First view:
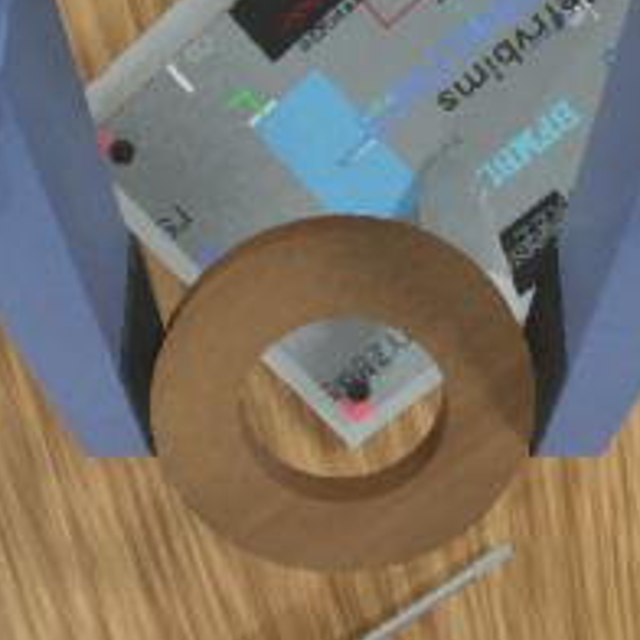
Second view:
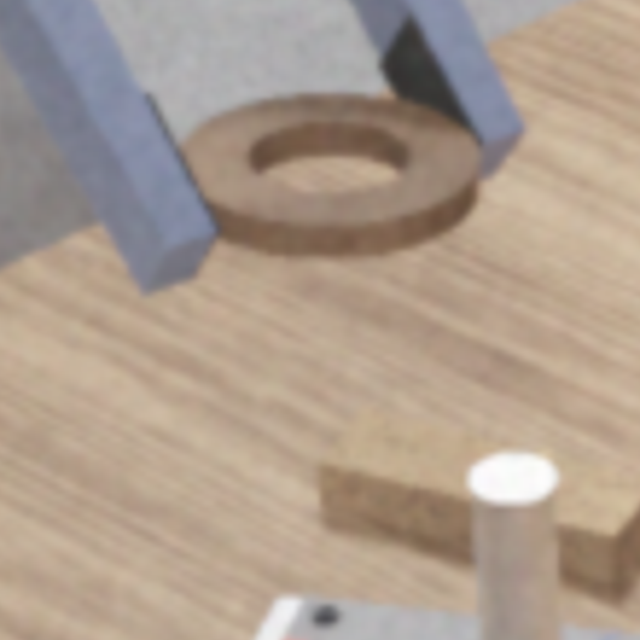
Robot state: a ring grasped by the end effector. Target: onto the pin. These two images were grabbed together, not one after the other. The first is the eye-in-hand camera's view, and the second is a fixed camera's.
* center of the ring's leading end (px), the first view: (342, 390)
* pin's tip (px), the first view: (477, 308)
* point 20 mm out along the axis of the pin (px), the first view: (492, 369)
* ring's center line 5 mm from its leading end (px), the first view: (344, 412)
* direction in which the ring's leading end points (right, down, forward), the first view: [-0.05, -0.45, 0.89]
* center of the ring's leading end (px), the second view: (330, 192)
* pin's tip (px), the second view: (512, 478)
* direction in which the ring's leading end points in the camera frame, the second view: [-0.05, 0.84, 0.54]
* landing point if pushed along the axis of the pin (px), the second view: (353, 489)
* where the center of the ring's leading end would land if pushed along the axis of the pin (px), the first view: (342, 235)

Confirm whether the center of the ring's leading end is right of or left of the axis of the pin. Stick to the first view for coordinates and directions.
left

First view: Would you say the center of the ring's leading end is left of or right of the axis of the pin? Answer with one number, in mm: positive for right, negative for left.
-18

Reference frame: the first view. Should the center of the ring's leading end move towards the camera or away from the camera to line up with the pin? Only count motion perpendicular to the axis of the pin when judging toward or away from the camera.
away

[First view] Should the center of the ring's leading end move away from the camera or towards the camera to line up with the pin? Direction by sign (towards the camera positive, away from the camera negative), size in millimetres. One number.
-14

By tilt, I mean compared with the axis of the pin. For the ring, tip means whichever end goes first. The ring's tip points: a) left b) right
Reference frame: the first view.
a

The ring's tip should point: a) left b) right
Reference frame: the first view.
b
